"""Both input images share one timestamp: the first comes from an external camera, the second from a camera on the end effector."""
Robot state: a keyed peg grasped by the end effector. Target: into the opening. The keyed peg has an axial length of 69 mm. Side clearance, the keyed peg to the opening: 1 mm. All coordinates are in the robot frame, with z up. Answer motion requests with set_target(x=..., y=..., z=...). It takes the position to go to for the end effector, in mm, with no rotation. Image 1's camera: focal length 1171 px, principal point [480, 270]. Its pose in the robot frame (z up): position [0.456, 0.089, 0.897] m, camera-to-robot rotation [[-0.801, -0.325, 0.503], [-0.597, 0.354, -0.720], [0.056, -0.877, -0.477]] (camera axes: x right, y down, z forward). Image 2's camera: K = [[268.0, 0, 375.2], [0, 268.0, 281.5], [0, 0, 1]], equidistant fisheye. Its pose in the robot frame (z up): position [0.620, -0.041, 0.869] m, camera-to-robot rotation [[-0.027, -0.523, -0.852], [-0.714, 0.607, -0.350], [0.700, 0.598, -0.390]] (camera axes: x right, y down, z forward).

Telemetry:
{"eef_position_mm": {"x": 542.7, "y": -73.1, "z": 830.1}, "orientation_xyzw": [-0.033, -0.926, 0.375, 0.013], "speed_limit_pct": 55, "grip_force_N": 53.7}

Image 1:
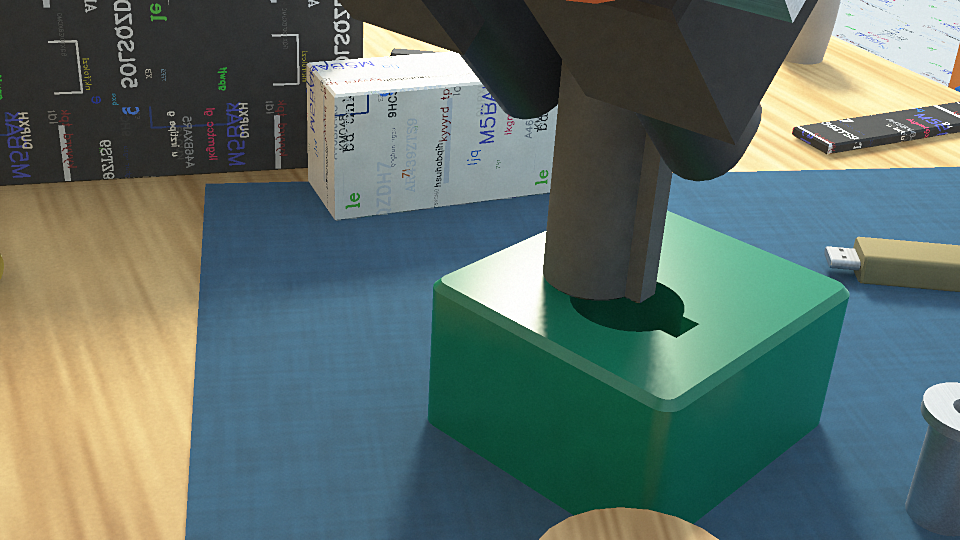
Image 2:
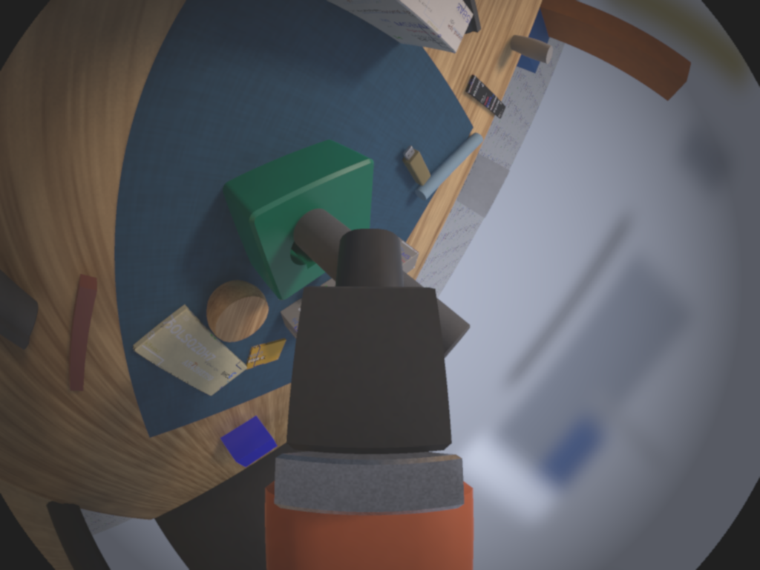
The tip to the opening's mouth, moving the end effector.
set_target(x=533.7, y=-70.1, z=829.9)
